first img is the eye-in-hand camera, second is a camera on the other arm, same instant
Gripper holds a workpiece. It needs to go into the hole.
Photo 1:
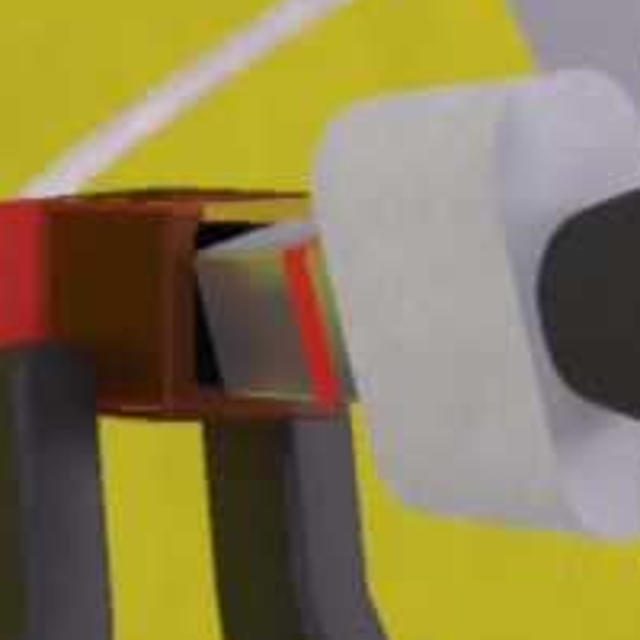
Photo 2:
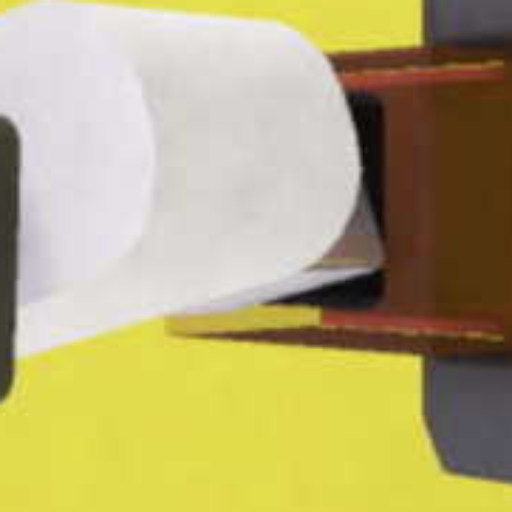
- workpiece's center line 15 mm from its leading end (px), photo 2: [90, 202]
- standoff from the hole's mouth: 0 mm
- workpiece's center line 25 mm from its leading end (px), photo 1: [578, 305]
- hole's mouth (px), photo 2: [284, 200]
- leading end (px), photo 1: [262, 304]
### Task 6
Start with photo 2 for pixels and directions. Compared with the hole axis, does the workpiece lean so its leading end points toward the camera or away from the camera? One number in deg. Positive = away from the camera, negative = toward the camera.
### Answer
0
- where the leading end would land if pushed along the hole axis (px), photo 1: [260, 304]
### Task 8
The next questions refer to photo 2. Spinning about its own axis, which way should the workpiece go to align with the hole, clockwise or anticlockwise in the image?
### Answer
It should go clockwise.
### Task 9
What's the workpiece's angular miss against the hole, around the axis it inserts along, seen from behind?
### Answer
17 degrees counterclockwise
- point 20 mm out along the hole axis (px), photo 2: [21, 200]
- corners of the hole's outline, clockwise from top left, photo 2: [193, 100], [384, 89], [384, 312], [193, 300]
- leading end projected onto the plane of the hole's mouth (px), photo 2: [282, 201]
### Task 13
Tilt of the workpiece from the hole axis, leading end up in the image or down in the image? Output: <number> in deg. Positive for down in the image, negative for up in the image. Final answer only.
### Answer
0
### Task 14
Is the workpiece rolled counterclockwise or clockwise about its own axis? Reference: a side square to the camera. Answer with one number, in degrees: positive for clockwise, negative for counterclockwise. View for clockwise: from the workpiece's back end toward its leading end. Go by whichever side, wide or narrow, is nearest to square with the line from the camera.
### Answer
-17
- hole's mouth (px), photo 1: [261, 305]
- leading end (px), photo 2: [280, 201]
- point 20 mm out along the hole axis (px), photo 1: [502, 306]
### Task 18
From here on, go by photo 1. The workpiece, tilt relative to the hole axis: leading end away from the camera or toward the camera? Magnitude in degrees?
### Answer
0°
